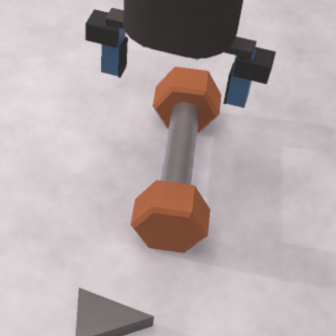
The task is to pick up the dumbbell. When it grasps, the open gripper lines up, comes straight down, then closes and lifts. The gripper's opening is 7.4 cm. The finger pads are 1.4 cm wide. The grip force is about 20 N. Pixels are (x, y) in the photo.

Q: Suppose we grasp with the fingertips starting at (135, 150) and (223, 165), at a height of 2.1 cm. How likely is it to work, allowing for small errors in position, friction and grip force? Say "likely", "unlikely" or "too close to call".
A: likely
